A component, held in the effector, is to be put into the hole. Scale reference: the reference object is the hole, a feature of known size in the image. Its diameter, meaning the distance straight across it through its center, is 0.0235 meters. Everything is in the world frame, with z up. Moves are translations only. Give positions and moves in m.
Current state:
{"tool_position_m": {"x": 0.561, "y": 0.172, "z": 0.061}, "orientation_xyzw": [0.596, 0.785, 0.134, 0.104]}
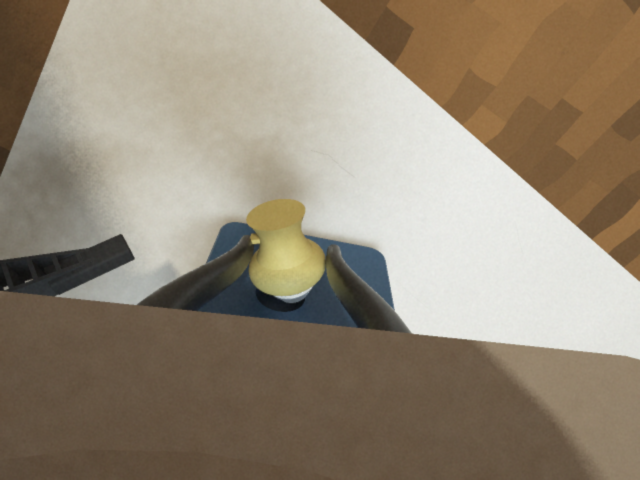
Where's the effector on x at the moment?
0.561 m
